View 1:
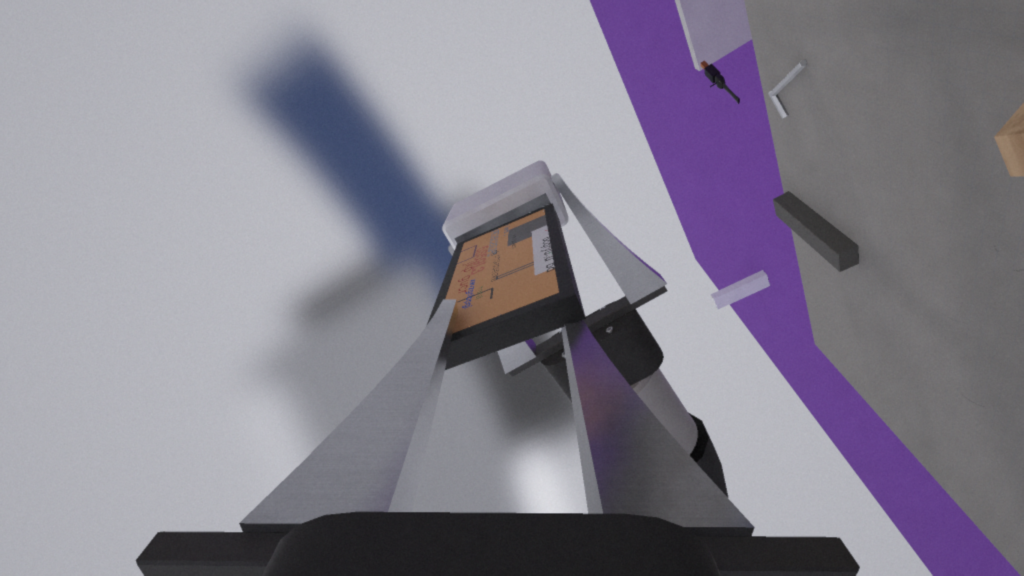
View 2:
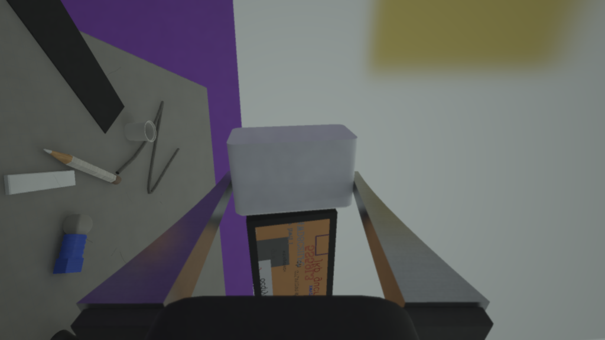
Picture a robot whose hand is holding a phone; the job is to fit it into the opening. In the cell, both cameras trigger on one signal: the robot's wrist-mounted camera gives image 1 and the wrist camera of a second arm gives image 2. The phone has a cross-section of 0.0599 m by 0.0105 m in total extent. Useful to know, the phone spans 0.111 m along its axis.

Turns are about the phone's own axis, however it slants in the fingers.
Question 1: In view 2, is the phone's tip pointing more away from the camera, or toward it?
Toward
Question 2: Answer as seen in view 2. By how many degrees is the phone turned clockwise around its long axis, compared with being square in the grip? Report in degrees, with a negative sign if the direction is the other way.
+24
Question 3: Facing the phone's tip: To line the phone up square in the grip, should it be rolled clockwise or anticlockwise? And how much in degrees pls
Anticlockwise, 24°
